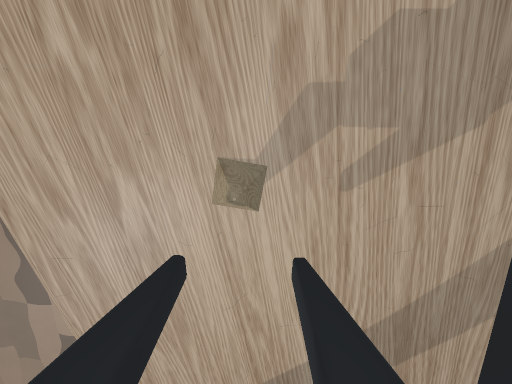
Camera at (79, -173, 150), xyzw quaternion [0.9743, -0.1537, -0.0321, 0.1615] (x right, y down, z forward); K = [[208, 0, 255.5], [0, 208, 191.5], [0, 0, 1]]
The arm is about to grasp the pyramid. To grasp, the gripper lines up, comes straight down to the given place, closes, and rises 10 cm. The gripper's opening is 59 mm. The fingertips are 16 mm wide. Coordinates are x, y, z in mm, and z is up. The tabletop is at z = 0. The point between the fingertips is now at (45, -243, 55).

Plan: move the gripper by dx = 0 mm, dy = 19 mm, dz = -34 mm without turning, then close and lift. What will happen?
A finger catches its edge, and pushes it aside.
